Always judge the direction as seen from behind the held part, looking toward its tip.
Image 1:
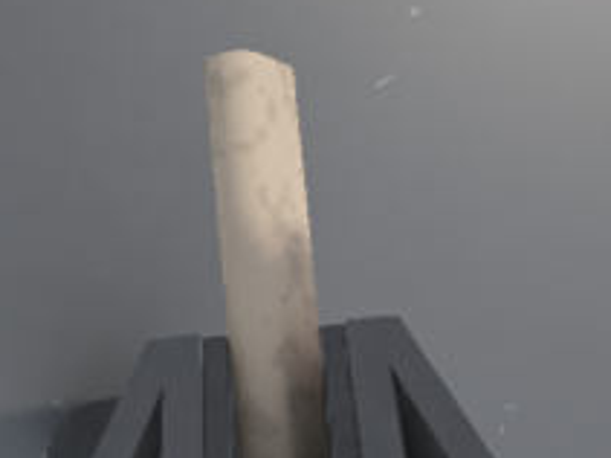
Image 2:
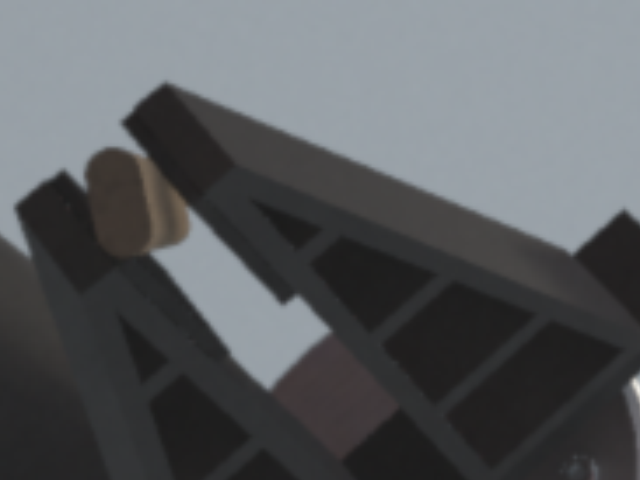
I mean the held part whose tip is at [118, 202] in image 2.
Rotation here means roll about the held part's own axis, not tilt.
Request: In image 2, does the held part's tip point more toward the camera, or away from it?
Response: toward

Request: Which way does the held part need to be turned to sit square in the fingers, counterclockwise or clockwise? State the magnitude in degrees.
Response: 27.9° clockwise
